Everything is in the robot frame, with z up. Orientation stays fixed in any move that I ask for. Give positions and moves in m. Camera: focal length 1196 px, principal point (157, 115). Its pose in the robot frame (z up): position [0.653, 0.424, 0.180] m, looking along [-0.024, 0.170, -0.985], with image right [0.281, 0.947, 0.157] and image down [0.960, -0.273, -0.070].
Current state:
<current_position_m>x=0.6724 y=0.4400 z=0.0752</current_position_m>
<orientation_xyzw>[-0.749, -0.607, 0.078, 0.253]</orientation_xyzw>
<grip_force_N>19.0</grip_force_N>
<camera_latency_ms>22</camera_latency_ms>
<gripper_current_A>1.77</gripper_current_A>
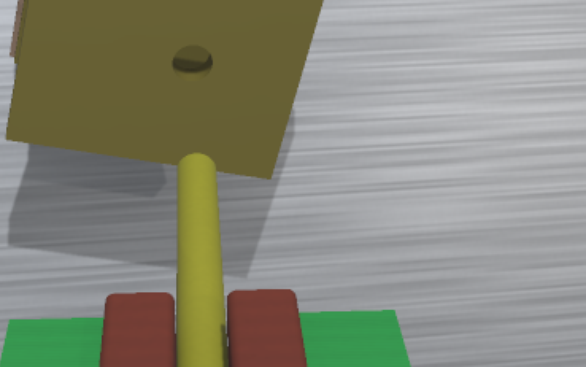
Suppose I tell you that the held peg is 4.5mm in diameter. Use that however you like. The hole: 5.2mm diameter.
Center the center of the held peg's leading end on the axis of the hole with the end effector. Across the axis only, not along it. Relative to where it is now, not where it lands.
x=-0.0022 y=0.0016 z=0.0018
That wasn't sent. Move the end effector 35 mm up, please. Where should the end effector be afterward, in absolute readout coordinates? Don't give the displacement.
x=0.6724 y=0.4400 z=0.1102
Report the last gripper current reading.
1.77 A
